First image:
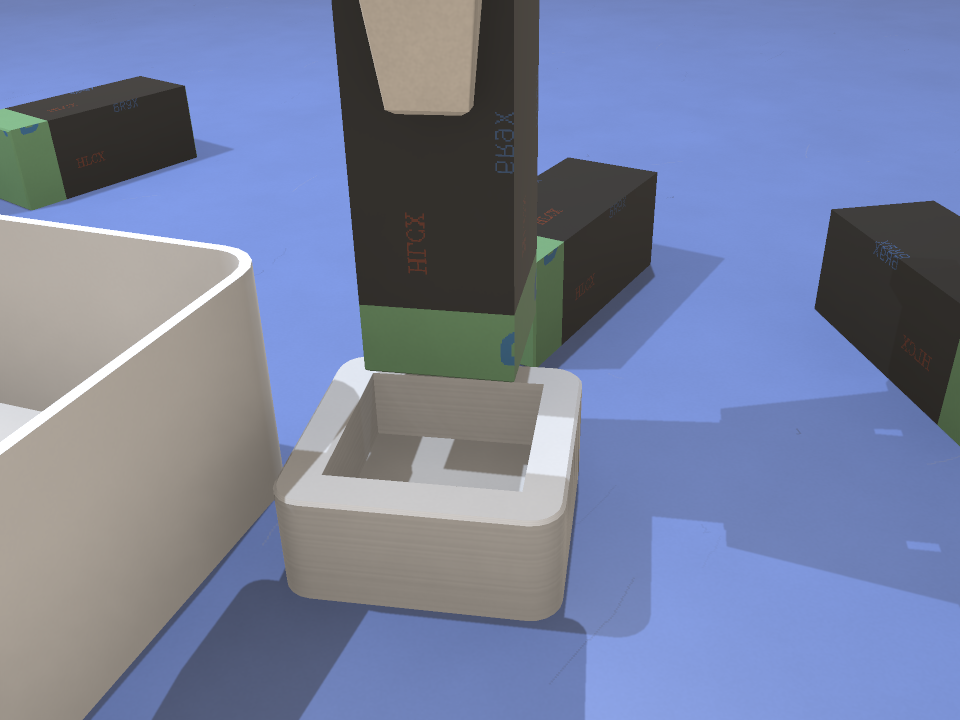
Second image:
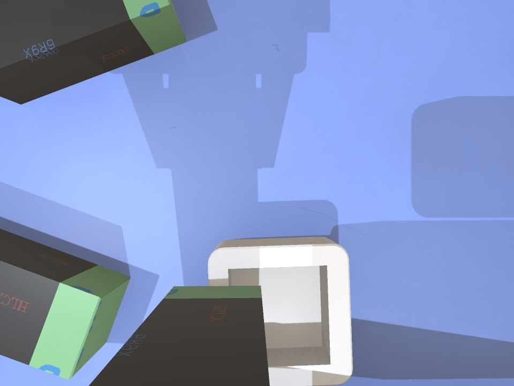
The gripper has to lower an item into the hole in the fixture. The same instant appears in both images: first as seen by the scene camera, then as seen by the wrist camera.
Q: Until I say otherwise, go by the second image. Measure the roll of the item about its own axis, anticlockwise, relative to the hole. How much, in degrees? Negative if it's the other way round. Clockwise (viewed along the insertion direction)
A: -2
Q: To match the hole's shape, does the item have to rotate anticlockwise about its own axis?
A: Yes
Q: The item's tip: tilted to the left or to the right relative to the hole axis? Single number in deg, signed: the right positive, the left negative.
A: 0
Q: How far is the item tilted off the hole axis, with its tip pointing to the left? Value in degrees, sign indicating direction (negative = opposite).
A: 0
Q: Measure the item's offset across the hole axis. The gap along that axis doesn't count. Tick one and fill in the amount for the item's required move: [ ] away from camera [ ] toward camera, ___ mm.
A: Toward camera, 3 mm
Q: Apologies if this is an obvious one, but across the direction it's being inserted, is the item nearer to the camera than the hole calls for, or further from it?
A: further
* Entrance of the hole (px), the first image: [440, 426]
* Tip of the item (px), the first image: [454, 341]
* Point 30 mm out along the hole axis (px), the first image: [434, 298]
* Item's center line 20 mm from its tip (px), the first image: [451, 261]
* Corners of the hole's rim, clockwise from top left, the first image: [373, 372], [543, 384], [522, 491], [321, 474]
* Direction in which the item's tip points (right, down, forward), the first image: [0.02, 0.87, 0.50]
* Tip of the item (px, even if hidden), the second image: [217, 328]
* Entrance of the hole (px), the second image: [279, 316]
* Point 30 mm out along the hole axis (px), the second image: [286, 350]
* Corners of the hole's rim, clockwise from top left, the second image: [228, 269], [327, 265], [330, 364], [231, 368]
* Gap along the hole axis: 0.7 cm
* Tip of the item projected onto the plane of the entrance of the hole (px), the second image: [219, 321]
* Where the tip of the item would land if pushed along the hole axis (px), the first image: [455, 369]
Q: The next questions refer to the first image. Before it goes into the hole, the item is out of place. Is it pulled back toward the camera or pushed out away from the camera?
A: Pushed out
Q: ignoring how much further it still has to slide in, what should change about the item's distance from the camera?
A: make it closer
